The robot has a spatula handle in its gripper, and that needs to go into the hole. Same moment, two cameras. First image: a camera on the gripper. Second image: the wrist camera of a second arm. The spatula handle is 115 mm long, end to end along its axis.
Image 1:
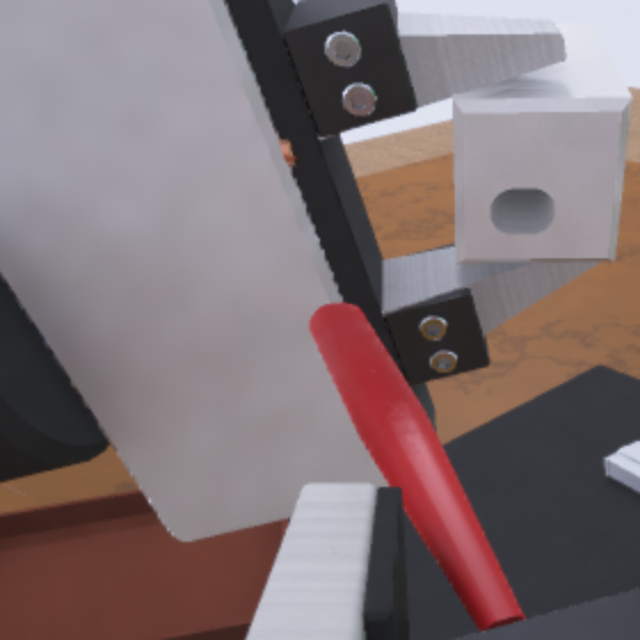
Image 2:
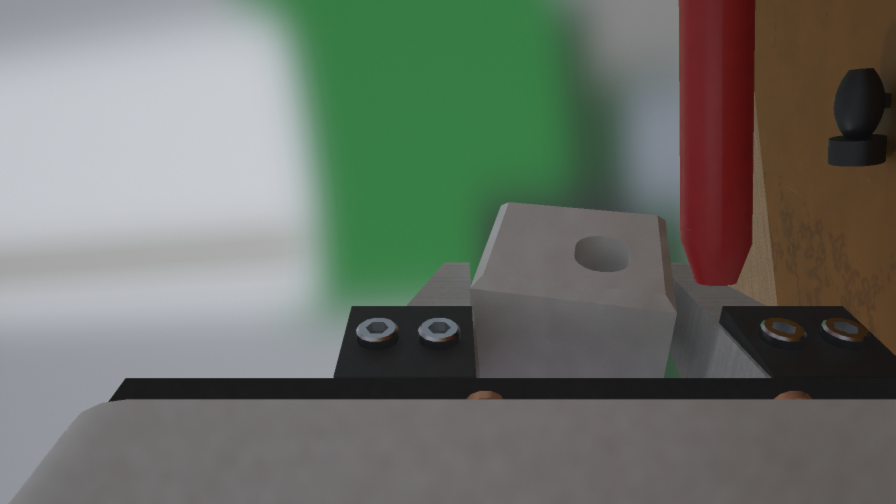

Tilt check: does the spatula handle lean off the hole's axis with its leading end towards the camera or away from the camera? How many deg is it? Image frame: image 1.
Away, 10°

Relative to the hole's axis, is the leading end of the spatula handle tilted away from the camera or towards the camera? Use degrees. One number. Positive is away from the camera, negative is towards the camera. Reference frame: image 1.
10

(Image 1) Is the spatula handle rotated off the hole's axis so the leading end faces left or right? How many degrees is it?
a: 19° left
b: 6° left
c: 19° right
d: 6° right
a

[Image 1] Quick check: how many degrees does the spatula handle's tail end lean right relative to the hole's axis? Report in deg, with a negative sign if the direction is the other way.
19

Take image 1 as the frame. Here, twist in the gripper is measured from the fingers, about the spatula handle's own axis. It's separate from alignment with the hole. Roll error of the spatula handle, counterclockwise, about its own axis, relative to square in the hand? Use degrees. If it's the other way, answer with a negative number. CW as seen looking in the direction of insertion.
1

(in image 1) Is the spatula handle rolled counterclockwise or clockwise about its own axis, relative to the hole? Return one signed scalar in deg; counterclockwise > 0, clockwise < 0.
-1

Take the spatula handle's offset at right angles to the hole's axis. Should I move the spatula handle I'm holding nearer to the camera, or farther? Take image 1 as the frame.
I should move it nearer.

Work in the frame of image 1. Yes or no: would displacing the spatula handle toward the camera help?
Yes

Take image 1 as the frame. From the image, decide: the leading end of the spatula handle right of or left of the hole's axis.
Left

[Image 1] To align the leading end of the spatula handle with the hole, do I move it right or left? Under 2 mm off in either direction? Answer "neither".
Right
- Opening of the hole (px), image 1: (522, 212)
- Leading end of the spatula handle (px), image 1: (332, 313)
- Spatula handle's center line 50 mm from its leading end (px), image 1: (421, 477)
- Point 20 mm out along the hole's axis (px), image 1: (530, 267)
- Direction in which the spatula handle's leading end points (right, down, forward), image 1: [-0.33, -0.42, 0.84]
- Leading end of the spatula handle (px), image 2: (714, 280)
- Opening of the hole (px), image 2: (602, 253)
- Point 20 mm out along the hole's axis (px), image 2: (617, 132)
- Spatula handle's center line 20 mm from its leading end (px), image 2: (715, 73)
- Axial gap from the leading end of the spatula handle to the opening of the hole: 16 mm
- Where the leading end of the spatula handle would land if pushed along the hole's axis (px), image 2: (686, 402)
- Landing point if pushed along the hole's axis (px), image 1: (343, 266)
